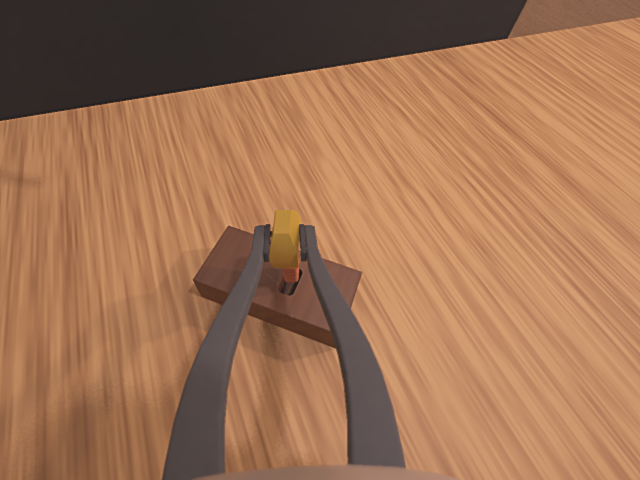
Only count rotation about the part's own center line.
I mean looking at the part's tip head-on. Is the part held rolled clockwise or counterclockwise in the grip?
Counterclockwise
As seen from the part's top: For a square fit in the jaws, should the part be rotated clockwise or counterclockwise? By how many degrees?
5° counterclockwise
